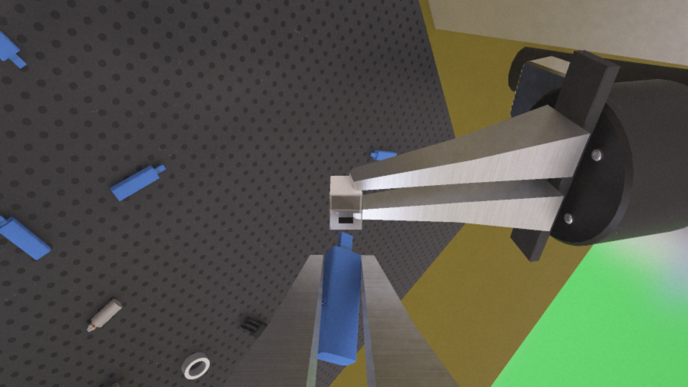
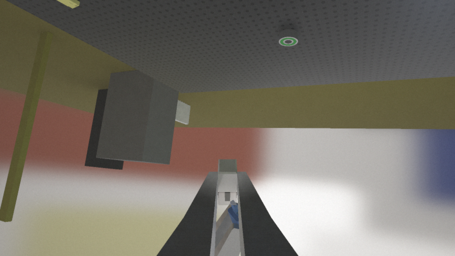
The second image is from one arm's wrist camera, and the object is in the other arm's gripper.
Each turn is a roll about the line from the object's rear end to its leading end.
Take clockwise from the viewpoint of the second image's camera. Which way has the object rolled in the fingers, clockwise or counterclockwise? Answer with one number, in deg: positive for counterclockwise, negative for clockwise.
31
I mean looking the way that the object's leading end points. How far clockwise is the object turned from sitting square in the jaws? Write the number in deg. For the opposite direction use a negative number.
31
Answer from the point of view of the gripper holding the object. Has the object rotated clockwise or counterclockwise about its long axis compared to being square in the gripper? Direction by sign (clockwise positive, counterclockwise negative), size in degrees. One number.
31
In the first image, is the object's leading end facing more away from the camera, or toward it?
Away
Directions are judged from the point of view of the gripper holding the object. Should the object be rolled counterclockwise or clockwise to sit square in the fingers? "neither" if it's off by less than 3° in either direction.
Counterclockwise
